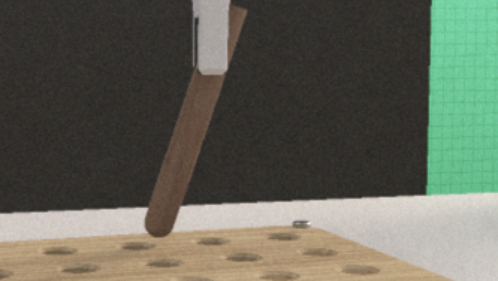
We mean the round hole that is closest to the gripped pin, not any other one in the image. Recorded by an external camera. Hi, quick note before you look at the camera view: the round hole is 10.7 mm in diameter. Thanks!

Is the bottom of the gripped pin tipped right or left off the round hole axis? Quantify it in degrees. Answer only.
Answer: Left, 18 degrees

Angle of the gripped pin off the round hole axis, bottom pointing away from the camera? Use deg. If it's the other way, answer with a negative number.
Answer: +1

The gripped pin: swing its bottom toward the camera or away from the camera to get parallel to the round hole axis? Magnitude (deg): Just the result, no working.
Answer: Toward, 1 degree

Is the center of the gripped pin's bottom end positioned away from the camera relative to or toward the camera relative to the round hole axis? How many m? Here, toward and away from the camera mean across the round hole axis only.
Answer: Can't tell exactly from this view: somewhere between 0.004 m toward and 0.007 m away. I'd look again from closer, or from another side.

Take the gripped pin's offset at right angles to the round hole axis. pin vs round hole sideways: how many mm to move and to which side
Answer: 6 mm, left

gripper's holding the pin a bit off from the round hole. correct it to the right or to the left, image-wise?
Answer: to the left

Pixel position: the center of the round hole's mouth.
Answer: (135, 245)

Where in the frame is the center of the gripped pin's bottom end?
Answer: (154, 236)

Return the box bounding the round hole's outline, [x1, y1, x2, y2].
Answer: [119, 242, 152, 249]

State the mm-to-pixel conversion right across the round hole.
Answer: 3.2

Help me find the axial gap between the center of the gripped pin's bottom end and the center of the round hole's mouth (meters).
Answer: 0.002 m

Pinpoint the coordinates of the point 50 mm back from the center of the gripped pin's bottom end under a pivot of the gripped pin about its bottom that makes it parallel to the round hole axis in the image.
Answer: (155, 80)

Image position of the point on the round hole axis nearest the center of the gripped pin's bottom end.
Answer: (135, 238)

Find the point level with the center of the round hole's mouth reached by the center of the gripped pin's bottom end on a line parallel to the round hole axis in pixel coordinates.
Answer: (154, 244)
